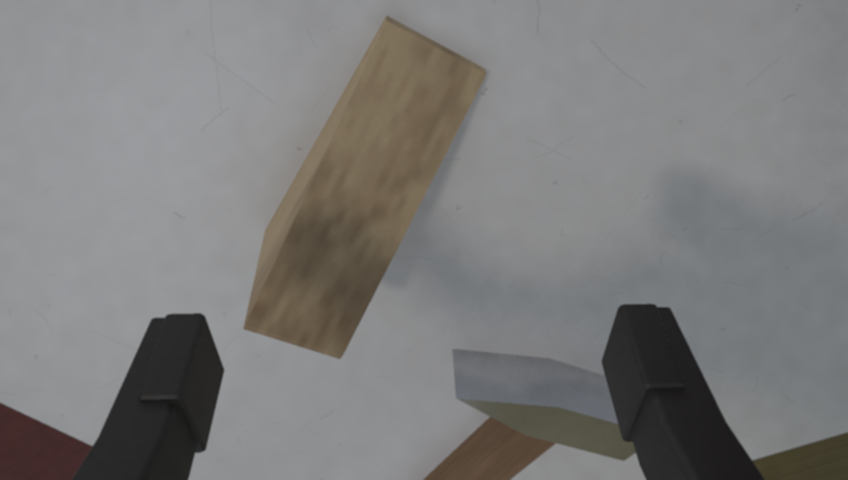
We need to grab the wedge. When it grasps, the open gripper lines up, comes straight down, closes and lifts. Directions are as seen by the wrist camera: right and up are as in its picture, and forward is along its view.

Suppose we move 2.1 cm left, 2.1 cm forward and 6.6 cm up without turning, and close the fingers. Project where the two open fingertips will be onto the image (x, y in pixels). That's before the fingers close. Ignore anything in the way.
[156, 51] and [497, 47]

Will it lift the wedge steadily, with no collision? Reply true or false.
false

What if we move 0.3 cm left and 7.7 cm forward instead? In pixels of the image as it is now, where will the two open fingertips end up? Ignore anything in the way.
[281, 305] and [531, 300]

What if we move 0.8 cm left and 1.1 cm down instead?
[179, 395] and [572, 386]
